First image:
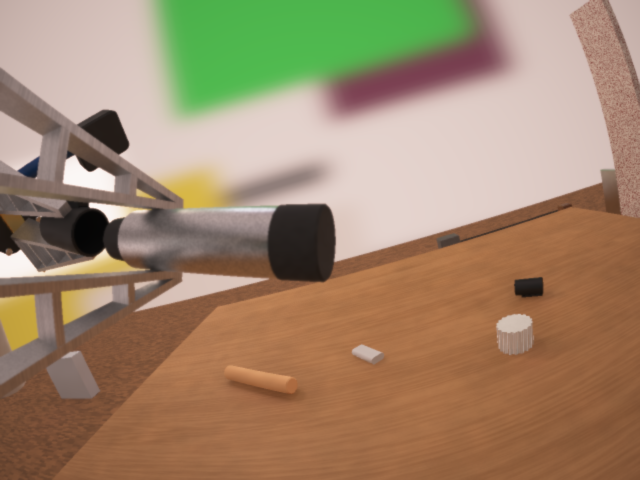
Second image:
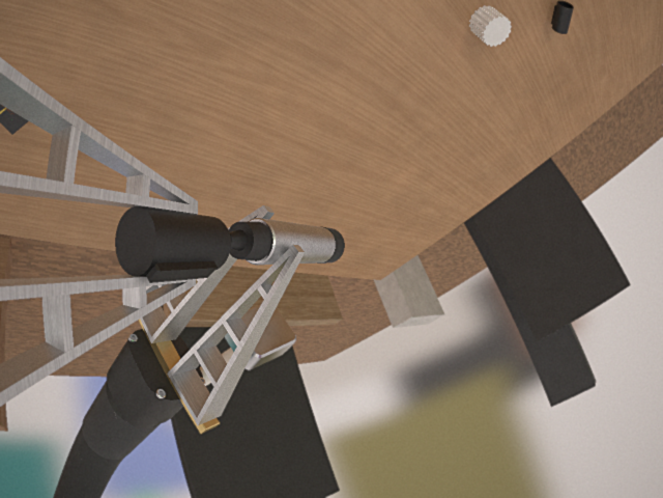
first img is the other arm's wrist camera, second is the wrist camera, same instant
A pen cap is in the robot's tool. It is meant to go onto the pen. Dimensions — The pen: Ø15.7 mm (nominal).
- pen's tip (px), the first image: (107, 238)
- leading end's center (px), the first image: (91, 232)
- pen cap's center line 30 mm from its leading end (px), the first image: (59, 225)
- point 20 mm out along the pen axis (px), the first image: (78, 237)
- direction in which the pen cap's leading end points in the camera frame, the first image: [0.93, 0.10, -0.35]
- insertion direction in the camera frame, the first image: [0.96, 0.00, -0.27]
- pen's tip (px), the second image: (227, 239)
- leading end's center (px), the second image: (209, 243)
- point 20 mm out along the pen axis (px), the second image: (184, 236)
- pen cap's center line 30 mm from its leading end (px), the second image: (141, 241)
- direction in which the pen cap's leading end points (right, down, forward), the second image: [0.34, 0.02, 0.94]
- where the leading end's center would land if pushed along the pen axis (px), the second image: (229, 244)
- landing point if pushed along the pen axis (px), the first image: (107, 232)
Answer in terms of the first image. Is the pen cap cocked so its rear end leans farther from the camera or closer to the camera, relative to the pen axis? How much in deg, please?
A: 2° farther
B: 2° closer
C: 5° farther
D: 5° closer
C
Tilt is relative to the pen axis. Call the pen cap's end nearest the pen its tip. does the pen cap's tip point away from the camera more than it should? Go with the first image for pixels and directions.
no
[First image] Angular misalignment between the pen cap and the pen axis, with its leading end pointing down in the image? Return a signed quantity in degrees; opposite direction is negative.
6
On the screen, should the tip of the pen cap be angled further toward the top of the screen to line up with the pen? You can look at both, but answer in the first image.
Yes
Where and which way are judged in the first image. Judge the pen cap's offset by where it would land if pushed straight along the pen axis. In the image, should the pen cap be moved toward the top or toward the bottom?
Bottom
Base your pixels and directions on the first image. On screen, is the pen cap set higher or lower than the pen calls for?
higher
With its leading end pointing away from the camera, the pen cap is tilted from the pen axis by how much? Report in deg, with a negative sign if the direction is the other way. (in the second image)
8
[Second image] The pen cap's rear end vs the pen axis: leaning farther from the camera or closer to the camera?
closer
